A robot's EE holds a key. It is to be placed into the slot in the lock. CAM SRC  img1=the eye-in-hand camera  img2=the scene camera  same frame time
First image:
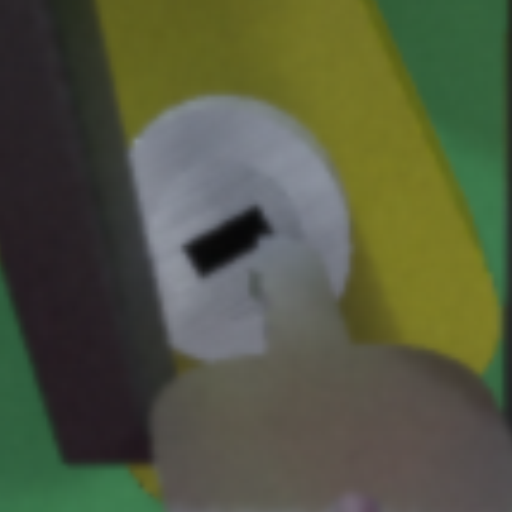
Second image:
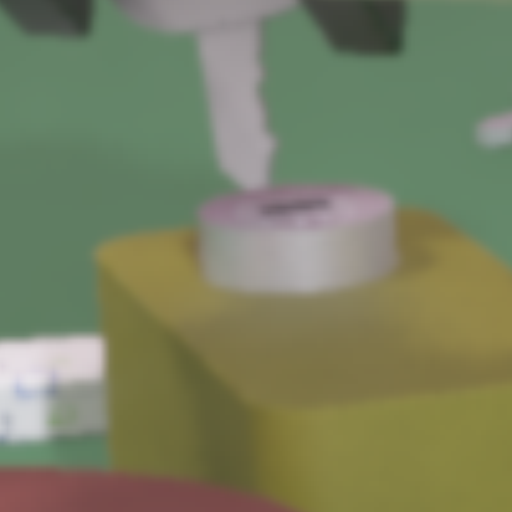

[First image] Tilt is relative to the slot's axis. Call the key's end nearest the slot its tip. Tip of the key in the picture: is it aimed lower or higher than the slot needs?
higher

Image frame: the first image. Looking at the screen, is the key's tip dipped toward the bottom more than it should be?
No

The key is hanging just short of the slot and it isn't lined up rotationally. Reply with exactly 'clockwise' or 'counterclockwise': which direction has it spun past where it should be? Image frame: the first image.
clockwise

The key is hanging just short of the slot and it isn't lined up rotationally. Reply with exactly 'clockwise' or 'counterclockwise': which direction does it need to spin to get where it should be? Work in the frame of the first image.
counterclockwise

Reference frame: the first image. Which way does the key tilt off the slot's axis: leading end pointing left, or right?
Left

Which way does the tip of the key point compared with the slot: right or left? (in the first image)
Left

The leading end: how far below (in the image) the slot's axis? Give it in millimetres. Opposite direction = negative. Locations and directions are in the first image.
0.4

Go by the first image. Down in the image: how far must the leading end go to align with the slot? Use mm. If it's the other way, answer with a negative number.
-0.4

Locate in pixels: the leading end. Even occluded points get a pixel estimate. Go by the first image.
(273, 251)

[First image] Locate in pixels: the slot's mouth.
(228, 242)

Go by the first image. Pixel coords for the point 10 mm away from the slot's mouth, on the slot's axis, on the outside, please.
(221, 269)

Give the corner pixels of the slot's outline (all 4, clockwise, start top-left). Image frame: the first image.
(180, 245), (258, 203), (277, 238), (199, 280)

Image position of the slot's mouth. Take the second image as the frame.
(295, 207)

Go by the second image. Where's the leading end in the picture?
(259, 188)

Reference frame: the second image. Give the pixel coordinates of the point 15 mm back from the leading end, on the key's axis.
(236, 55)

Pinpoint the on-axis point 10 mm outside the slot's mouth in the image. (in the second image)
(290, 119)

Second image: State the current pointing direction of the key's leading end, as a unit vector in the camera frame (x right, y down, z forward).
[0.17, 0.98, -0.04]

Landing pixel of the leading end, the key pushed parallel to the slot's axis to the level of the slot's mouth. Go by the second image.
(260, 206)

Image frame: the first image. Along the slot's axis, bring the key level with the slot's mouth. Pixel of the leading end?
(274, 246)
